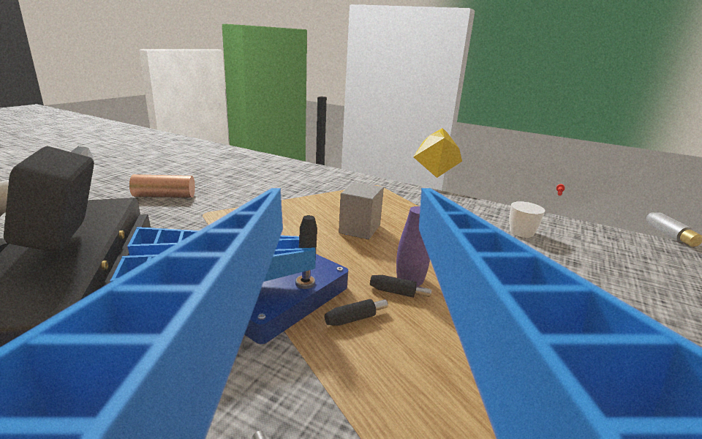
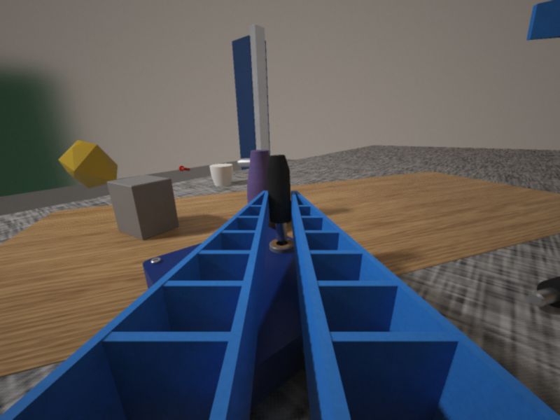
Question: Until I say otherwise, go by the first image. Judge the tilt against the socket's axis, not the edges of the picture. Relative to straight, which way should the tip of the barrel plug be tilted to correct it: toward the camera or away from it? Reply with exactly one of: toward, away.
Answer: away
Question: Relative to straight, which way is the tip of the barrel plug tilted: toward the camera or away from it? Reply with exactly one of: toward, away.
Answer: toward
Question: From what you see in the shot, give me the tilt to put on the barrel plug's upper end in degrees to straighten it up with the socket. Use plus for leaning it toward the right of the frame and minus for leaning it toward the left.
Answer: -2°
